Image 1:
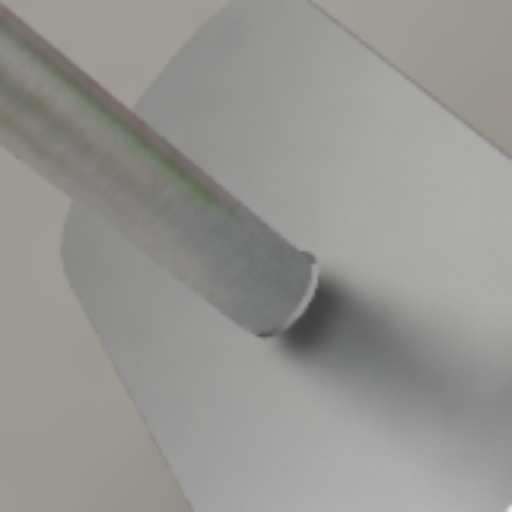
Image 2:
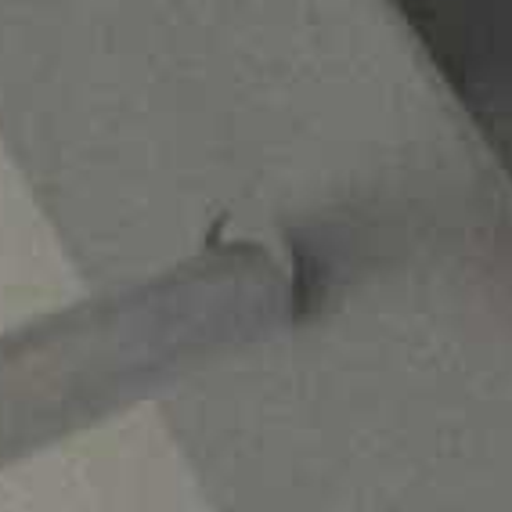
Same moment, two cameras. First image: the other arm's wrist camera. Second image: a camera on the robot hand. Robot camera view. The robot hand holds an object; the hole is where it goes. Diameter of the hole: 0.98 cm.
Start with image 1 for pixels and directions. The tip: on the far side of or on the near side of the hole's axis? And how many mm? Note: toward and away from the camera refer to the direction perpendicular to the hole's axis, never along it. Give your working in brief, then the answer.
Image 1: tip at (275,292), hole at (283,294)
Image 2: tip at (246,292), hole at (247,262)
Let g be the gap along the axis, d the offset away from image 1's camera, and s the offset downward in image 1
s ≈ 0.3 mm
In image 1 it looks 0.7 mm out along the axis: 0.86 g + 0.52 d = 0.7
In image 2 it looks 2.4 mm across the axis (down is positive): -0.94 d + 0.34 s = 2.4
Solving: g = 2.3 mm, d = -2.4 mm
So: Near side, 2.4 mm
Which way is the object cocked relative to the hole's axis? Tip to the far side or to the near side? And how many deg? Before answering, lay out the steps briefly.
If it were straight, the object would be seen about 59° from end-on
It's seen about 58° from end-on
Its tail end leans 59 - 58 = 1° to the near side, so its tip points to the far side
So: Far side, 1°
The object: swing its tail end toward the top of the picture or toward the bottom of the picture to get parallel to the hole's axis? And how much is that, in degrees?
Down, 4°
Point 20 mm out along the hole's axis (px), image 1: (124,189)
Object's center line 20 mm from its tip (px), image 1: (124,173)
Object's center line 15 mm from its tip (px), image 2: (143,337)
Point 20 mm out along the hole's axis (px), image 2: (94,326)
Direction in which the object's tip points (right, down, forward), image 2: [0.65, -0.21, 0.73]
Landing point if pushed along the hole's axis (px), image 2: (262,285)
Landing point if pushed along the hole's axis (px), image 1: (292,304)
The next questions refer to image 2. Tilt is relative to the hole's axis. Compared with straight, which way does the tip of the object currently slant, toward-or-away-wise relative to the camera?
Away from the camera
